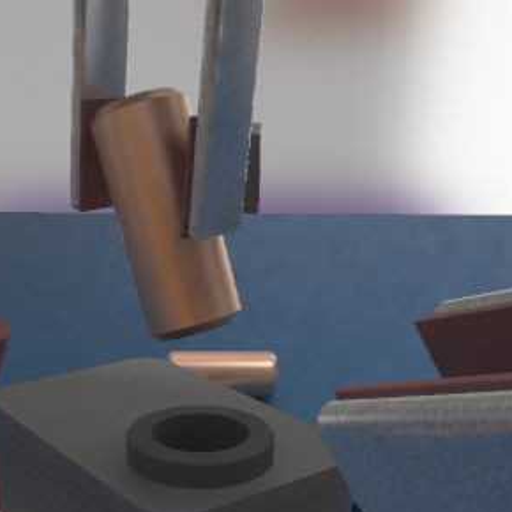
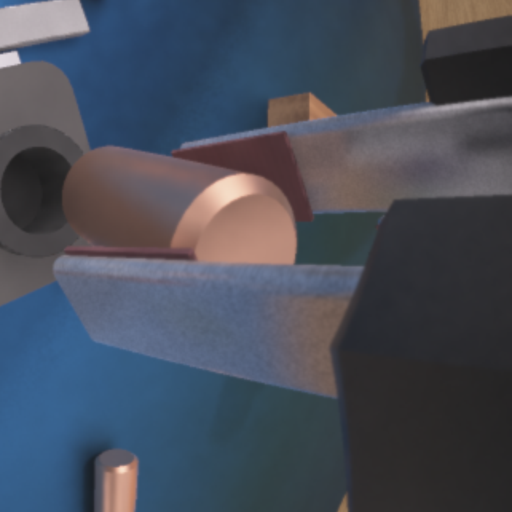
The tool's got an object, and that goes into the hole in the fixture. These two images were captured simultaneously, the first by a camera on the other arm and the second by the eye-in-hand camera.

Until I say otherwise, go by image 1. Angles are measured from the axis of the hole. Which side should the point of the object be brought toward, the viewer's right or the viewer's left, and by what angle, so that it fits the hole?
The viewer's left, 15.3°
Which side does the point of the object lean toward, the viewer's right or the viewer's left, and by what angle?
The viewer's right, 15.3°
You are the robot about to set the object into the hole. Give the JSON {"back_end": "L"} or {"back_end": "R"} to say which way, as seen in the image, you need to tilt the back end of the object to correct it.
{"back_end": "R"}
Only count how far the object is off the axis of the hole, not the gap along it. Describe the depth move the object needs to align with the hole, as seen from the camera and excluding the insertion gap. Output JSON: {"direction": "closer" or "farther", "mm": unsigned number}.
{"direction": "farther", "mm": 2.2}
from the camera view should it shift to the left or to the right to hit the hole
to the right
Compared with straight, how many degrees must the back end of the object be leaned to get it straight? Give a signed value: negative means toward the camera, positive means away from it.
-10.9°
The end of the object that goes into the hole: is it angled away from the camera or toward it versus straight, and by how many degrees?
Toward the camera, 10.9°
